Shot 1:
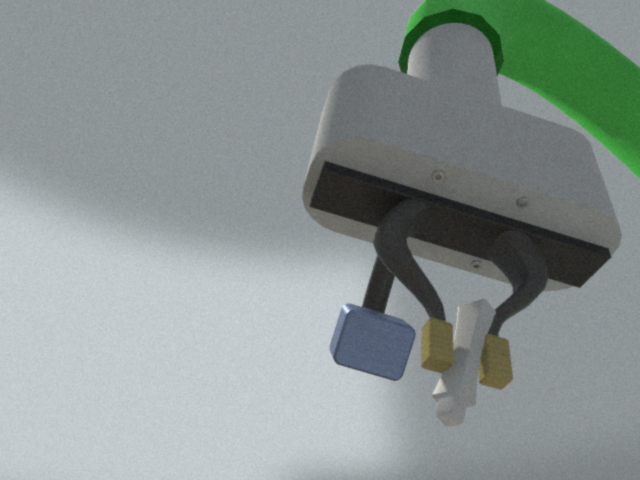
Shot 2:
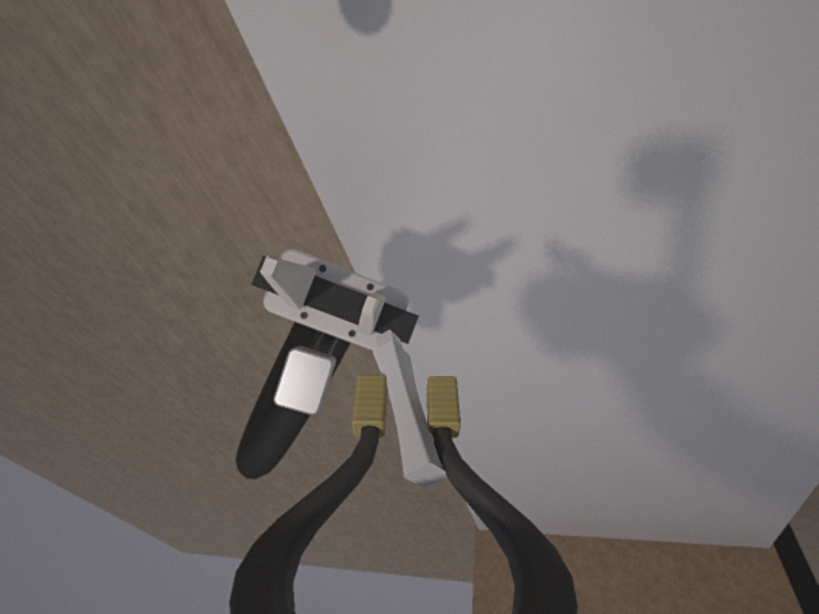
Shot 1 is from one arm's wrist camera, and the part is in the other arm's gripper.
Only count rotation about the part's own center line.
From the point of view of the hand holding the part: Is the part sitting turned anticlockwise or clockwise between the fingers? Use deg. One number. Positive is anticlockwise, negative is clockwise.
30

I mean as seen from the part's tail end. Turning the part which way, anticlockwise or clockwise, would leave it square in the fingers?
Clockwise

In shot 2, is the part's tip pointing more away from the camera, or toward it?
Away
